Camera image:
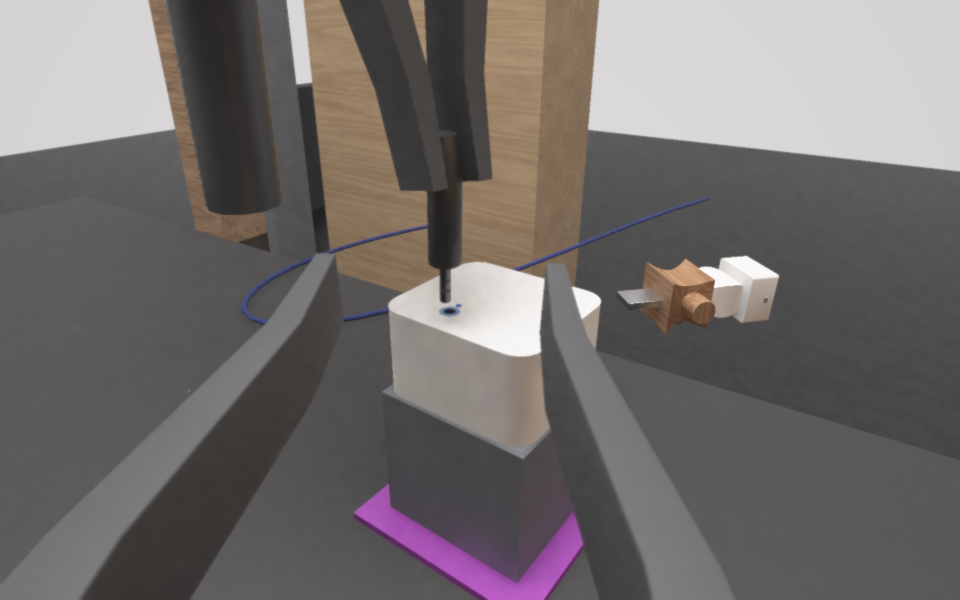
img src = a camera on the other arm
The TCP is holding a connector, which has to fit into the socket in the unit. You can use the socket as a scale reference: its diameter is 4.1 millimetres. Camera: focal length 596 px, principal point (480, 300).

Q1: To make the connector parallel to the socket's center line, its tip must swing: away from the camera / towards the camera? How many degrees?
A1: Towards, 5 deg
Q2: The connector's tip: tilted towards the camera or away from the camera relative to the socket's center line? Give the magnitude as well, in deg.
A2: Away, 5 deg
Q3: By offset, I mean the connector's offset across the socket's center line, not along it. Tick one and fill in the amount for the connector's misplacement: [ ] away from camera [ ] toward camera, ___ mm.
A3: Toward camera, 6.6 mm
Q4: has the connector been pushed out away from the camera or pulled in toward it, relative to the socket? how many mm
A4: pulled in toward the camera, 6.6 mm
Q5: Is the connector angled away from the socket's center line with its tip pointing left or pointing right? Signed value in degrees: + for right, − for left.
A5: -1
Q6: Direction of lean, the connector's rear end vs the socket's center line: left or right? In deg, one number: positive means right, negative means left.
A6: +1
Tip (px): (445, 301)
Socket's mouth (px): (449, 311)
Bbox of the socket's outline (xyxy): [443, 308, 455, 314]
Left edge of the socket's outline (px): (443, 311)
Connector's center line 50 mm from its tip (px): (444, 143)
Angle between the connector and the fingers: 17 deg
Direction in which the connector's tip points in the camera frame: [-0.02, 0.86, 0.51]
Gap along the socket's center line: 6.8 mm
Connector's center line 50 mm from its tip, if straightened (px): (442, 140)
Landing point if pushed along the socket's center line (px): (445, 320)
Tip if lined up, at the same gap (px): (449, 292)
